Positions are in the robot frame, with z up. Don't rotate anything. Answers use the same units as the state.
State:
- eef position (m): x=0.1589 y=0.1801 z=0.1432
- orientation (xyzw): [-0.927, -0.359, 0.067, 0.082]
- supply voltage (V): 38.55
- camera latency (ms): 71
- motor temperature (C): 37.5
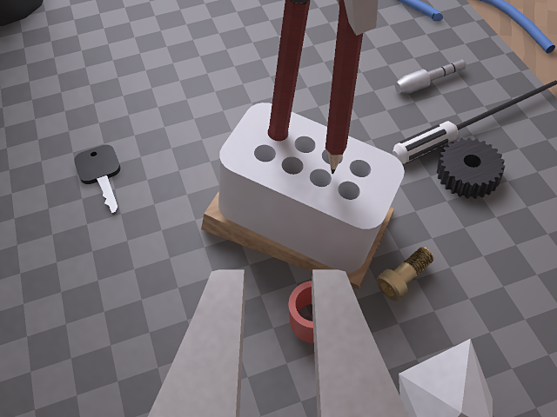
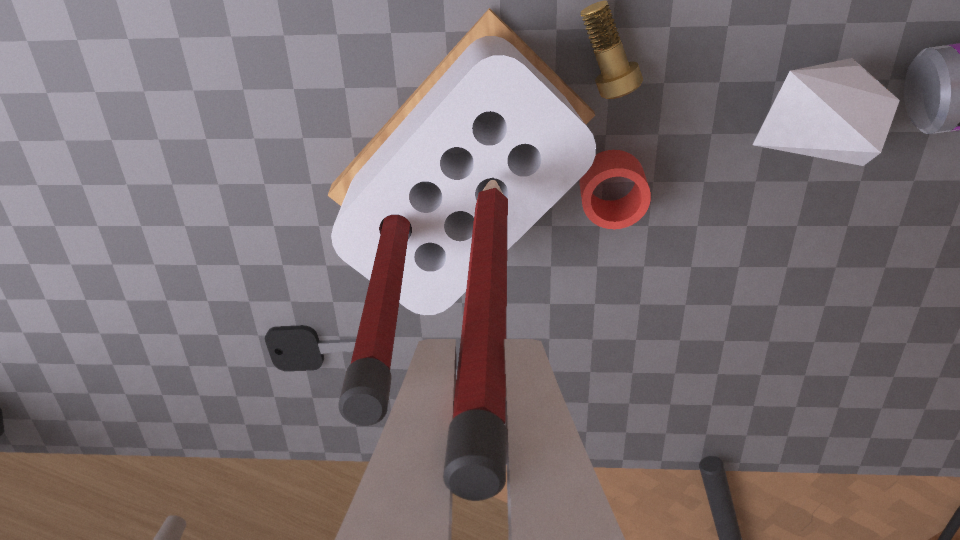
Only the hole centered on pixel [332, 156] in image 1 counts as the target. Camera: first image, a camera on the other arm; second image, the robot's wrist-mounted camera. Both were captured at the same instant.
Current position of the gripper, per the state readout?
x=0.1589 y=0.1801 z=0.1432
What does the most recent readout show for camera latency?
71 ms
